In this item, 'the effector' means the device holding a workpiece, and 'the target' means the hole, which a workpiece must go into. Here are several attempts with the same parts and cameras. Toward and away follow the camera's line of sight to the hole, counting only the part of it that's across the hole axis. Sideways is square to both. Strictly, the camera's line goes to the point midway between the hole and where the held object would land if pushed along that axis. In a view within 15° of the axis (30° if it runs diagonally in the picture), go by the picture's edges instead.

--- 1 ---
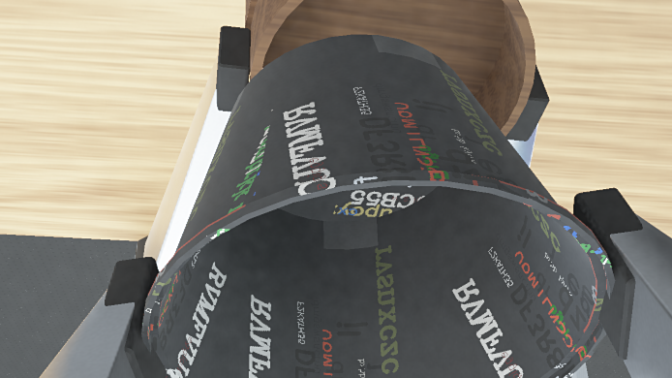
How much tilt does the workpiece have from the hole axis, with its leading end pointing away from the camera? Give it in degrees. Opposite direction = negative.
-4
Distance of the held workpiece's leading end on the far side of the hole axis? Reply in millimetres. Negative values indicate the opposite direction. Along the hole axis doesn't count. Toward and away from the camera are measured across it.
-5
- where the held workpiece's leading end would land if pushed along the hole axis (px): (341, 81)
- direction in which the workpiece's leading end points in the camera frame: [-0.04, -0.77, 0.64]

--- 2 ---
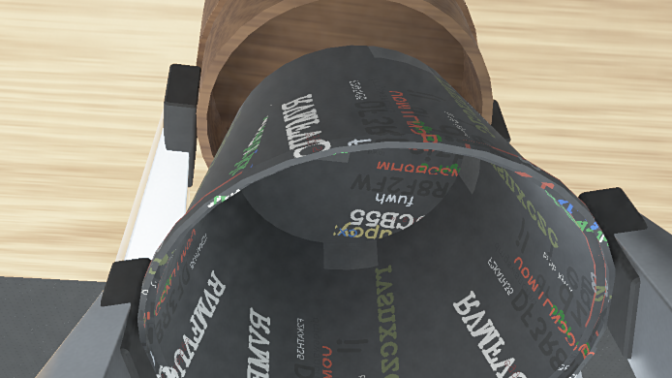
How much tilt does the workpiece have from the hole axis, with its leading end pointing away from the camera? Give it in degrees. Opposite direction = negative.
0
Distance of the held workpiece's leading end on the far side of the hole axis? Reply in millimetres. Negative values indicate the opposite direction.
0
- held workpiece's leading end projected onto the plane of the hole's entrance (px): (344, 128)
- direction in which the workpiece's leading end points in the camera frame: [-0.03, -0.68, 0.74]

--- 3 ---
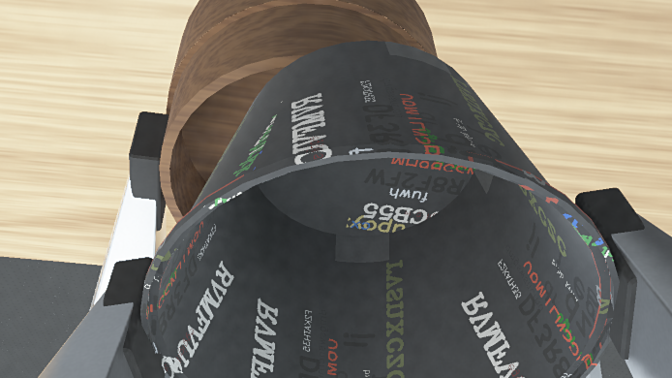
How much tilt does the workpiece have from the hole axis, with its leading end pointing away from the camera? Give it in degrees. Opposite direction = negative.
0
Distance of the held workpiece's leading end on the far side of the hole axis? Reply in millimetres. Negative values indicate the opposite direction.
-12
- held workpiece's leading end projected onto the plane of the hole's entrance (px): (362, 143)
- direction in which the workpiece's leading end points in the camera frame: [0.03, -0.71, 0.71]

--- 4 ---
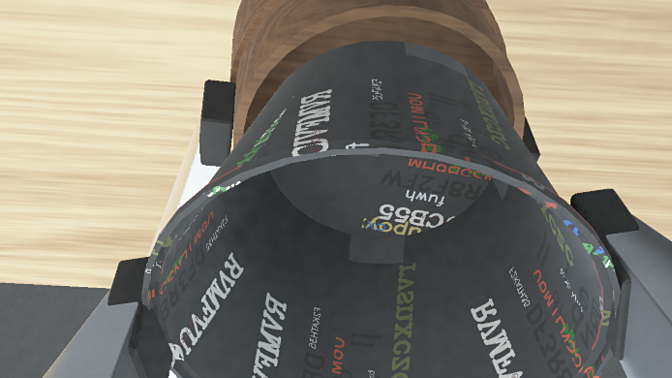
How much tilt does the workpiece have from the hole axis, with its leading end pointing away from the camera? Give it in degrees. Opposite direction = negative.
0
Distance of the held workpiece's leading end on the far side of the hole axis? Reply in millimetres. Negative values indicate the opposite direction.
-6
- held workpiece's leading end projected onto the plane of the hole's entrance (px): (374, 123)
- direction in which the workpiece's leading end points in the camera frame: [0.11, -0.70, 0.71]

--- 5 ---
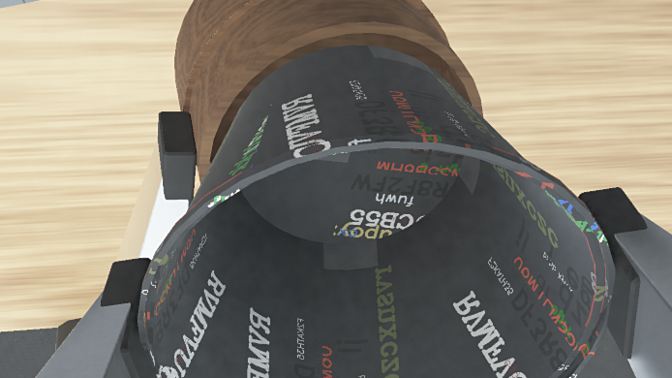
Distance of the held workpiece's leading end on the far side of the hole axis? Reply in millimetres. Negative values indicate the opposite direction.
-7
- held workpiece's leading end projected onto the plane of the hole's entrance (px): (340, 137)
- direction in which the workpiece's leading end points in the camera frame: [-0.03, -0.68, 0.74]

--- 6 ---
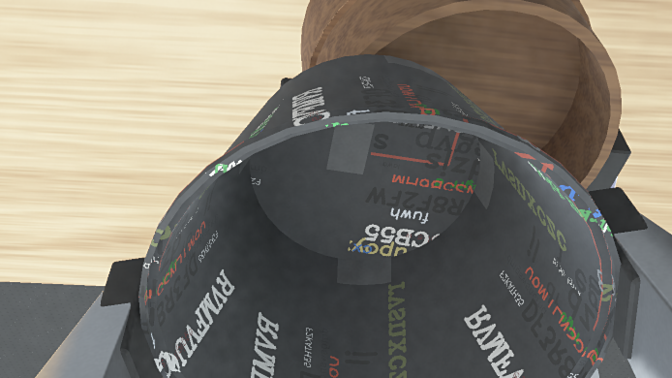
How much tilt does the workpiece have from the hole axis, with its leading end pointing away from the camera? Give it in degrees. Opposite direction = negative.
7
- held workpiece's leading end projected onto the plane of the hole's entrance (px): (361, 156)
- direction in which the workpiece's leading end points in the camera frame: [0.04, -0.60, 0.80]

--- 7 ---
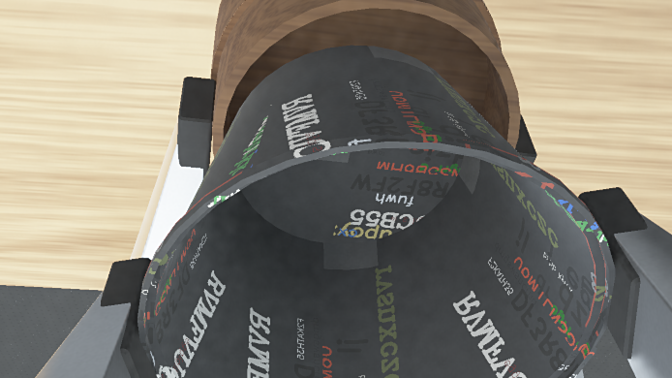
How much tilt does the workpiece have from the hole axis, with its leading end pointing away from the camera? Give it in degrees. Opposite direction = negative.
0
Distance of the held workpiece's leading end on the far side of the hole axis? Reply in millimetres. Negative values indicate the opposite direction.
0
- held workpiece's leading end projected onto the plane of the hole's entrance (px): (347, 148)
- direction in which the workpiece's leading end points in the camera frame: [-0.03, -0.68, 0.74]

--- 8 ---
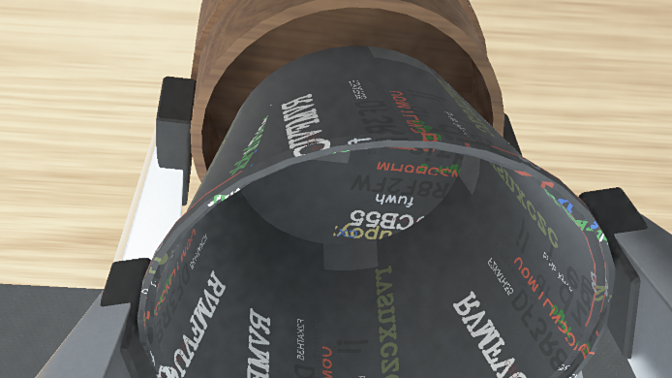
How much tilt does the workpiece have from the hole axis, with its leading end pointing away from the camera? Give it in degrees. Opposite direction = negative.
0
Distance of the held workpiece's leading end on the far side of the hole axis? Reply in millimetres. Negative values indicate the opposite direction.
3
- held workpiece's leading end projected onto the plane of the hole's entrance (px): (348, 155)
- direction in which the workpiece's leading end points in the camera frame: [-0.03, -0.67, 0.74]
